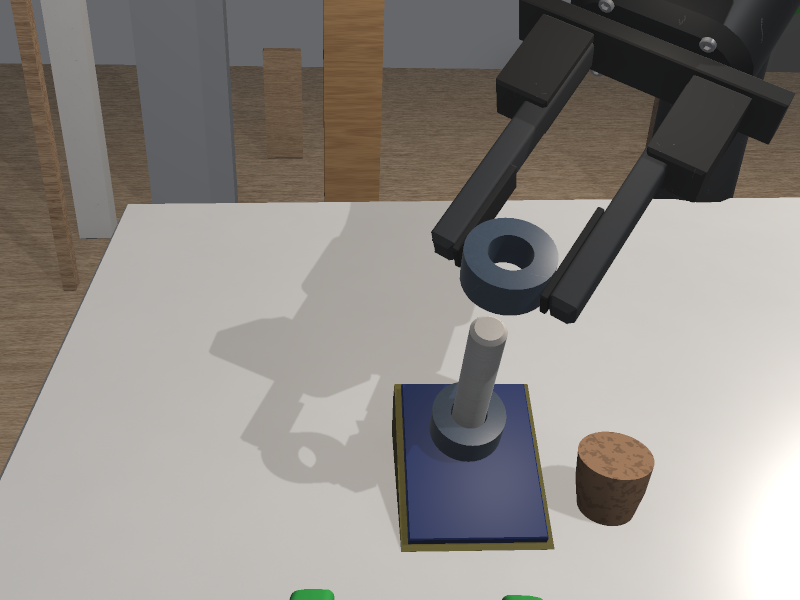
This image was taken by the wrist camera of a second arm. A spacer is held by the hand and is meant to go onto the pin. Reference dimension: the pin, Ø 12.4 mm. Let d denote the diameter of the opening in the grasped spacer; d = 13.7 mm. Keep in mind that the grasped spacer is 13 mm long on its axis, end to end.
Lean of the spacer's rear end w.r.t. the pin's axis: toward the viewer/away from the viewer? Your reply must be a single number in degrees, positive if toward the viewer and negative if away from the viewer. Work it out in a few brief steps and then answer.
If it were straight, the spacer would be seen about 42° from end-on
It's seen about 40° from end-on
Its rear end leans 42 - 40 = 2° toward the viewer, so its leading end points away from the viewer
So: +2

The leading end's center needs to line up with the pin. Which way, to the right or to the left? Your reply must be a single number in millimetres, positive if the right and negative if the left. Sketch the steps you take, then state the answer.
Leading end at [505, 279], pin at [489, 328]
Gap along the axis ≈ 21.3 mm
Pushed straight on, it lands at [494, 322]
Its miss has a component of 3.8 px to the right
Scale that way ≈ 3.12 px/mm
Offset = 3.8 / 3.12 = 1.2 mm
So: -1.2

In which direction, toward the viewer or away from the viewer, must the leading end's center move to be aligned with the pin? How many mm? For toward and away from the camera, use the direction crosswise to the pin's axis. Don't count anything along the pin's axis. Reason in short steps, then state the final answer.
Leading end at [505, 279], pin at [489, 328]
Gap along the axis ≈ 21.3 mm
Pushed straight on, it lands at [494, 322]
Its miss has a component of 7.1 px away from the viewer
Scale that way ≈ 2.43 px/mm
Offset = 7.1 / 2.43 = 2.9 mm
So: toward, 2.9 mm
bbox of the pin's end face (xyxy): [474, 316, 504, 340]
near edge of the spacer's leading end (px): [496, 314]
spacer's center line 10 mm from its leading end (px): [509, 258]
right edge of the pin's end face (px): [503, 331]
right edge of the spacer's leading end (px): [550, 289]
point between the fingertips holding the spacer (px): [498, 281]
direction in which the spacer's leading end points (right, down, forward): [-0.03, 0.61, 0.79]
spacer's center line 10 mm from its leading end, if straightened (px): [510, 257]
